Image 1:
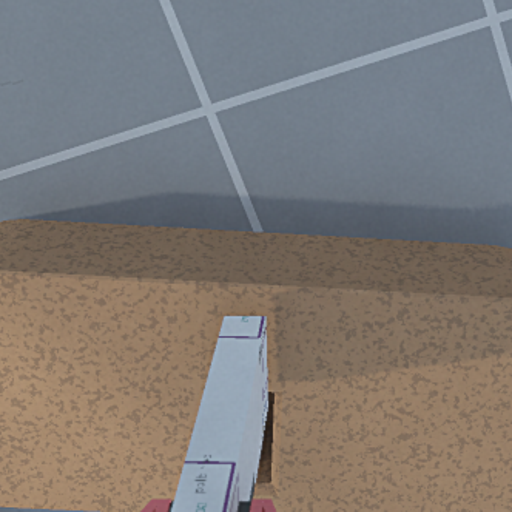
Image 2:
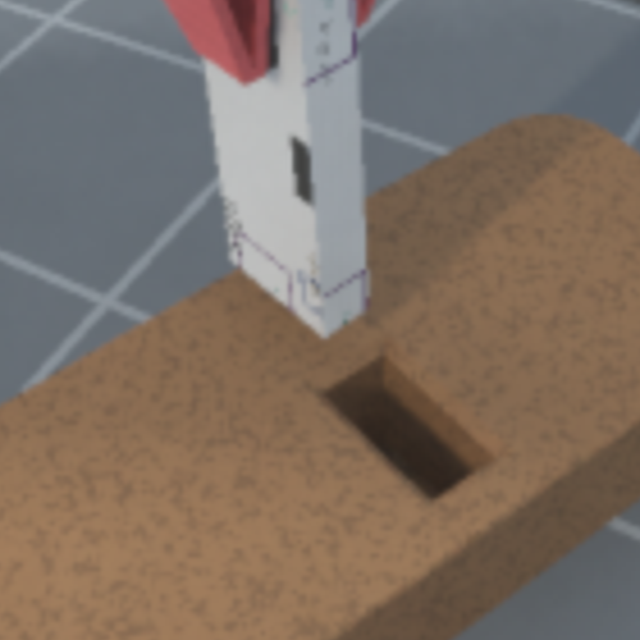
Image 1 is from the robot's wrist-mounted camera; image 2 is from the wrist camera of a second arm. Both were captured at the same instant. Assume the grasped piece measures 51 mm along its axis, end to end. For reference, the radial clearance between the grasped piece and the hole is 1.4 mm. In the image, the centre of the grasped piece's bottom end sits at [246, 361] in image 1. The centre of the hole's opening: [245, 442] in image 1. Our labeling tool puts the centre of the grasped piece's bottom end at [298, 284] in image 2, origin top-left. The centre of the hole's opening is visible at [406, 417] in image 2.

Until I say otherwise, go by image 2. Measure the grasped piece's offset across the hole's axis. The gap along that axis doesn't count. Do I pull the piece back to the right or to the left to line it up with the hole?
right
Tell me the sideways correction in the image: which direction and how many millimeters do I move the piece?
Right, 12.6 mm
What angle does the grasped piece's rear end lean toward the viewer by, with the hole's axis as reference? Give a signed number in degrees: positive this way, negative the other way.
0
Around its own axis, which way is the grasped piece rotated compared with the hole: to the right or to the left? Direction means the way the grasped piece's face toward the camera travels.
right
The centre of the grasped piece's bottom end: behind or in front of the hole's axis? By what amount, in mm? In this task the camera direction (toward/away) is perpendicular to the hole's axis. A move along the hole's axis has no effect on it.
17.3 mm behind
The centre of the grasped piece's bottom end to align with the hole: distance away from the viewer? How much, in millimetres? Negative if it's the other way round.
-17.3
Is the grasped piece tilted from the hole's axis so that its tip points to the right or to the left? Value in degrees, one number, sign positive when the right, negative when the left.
+1
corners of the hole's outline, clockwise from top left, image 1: [219, 394], [273, 397], [270, 489], [218, 486]
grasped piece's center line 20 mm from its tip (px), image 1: [231, 433]
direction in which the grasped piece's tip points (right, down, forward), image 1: [0.00, -0.35, 0.94]
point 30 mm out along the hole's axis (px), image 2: [410, 236]
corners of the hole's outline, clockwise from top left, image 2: [320, 384], [383, 345], [496, 450], [432, 494]
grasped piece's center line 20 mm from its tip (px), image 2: [287, 163]
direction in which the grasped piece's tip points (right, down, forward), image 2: [0.01, 0.62, 0.78]
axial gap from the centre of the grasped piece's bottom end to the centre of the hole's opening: 5.2 mm
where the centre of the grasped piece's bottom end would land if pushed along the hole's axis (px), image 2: [300, 313]
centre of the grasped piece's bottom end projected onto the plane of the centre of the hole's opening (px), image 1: [249, 344]
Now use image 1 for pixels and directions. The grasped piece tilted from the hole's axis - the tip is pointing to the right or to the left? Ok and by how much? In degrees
1° right
